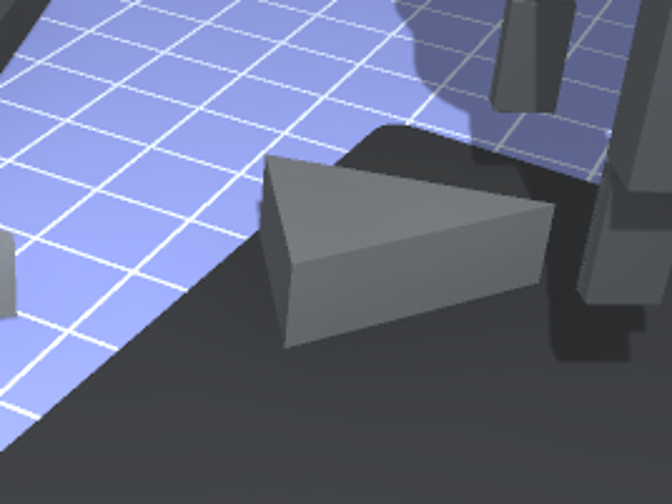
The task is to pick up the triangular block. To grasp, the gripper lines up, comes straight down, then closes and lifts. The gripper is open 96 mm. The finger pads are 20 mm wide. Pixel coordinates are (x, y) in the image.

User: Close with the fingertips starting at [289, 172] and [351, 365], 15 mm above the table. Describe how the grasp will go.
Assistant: It's held firmly, and lifts cleanly.
